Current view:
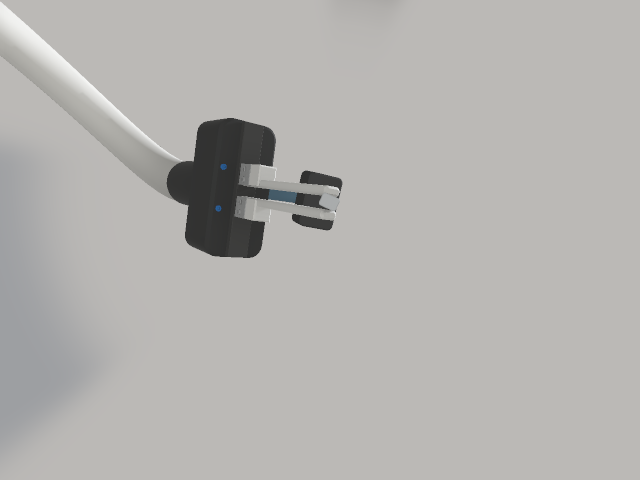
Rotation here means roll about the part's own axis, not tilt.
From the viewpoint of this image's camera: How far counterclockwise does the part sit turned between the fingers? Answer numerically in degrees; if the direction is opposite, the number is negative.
-16
